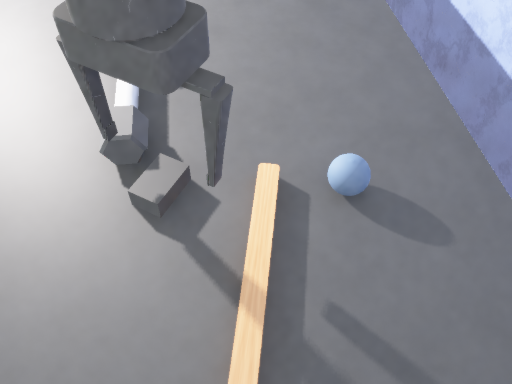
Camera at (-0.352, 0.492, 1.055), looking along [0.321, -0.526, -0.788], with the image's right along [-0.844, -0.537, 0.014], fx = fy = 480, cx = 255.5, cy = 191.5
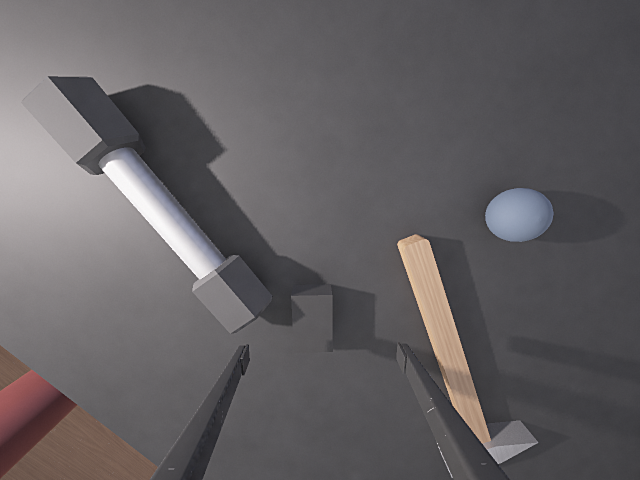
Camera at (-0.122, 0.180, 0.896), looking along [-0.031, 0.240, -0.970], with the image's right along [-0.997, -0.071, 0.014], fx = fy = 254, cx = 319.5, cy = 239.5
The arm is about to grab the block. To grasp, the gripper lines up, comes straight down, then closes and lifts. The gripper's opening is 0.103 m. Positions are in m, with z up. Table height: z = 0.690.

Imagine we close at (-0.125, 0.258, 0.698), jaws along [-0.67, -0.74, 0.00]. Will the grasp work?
No.
